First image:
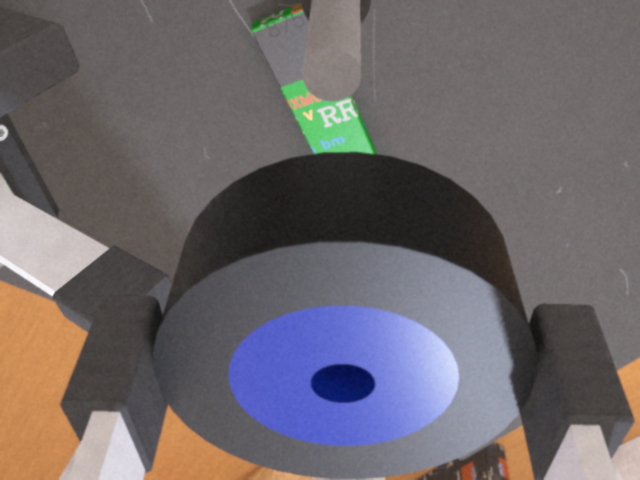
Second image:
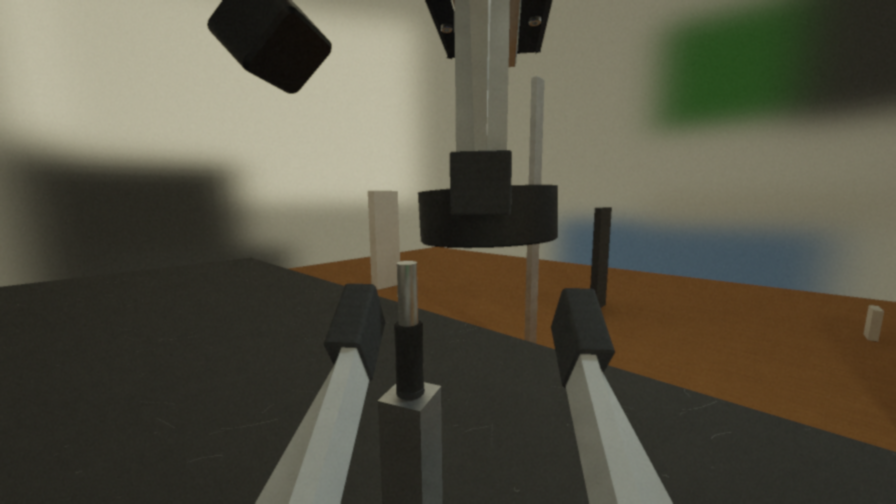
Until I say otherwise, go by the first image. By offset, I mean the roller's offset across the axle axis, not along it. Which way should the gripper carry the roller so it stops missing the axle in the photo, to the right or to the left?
It should carry it to the left.

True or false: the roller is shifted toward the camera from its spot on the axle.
False

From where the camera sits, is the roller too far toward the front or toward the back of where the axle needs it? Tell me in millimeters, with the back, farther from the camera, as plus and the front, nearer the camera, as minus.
+33.9 mm

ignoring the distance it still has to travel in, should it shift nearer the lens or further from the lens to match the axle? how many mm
nearer the lens, 33.9 mm

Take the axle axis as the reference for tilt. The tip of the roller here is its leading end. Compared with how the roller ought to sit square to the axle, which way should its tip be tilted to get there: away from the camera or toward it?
Toward it

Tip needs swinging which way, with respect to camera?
Toward the camera.
